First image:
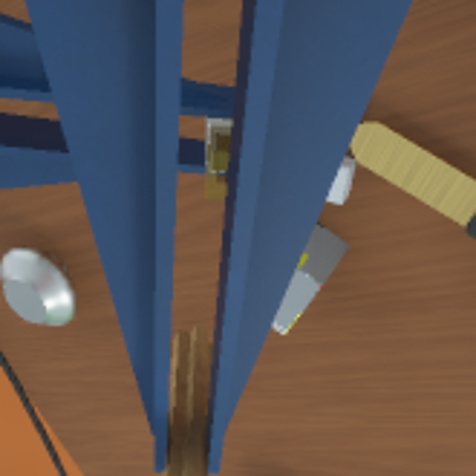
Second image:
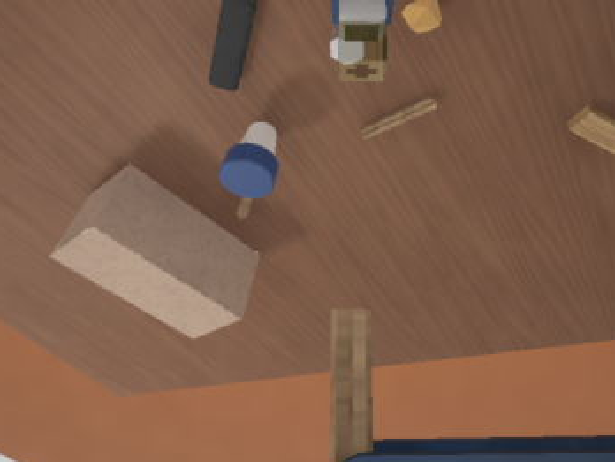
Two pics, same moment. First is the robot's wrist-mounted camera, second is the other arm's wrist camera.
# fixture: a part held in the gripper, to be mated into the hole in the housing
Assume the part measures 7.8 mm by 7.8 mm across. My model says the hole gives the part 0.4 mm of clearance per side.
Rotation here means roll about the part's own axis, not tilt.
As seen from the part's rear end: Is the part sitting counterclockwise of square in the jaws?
no
